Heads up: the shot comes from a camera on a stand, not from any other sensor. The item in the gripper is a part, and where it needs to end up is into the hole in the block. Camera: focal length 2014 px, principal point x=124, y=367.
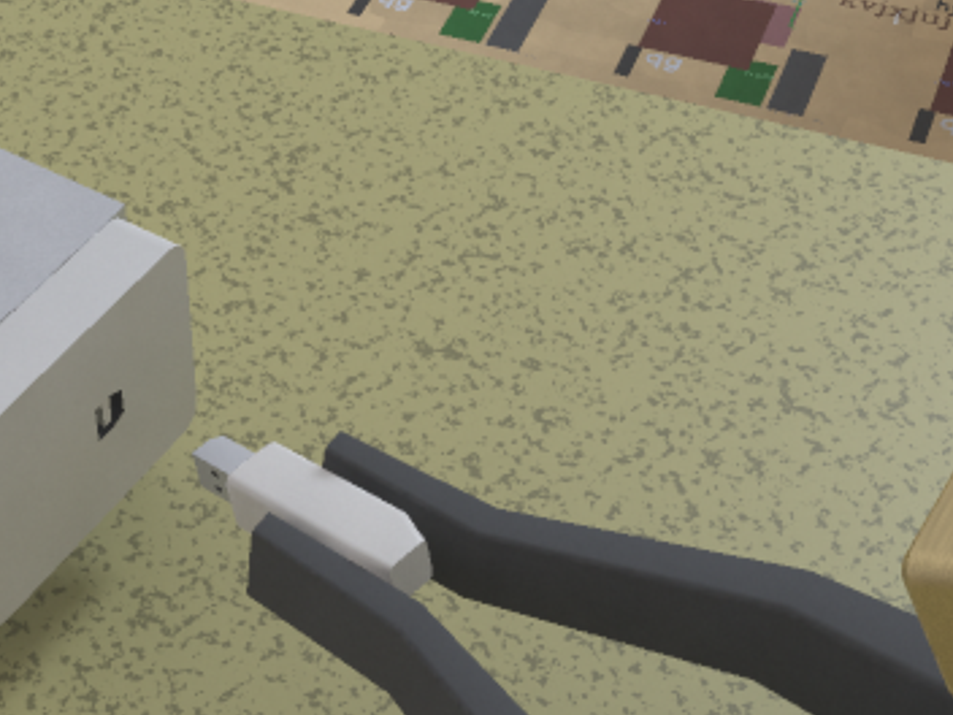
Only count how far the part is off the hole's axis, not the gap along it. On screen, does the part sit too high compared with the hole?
Yes
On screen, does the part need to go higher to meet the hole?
No
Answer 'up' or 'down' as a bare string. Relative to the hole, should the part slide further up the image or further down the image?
down
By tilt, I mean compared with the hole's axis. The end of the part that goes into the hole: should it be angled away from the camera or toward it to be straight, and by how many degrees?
Toward the camera, 17°
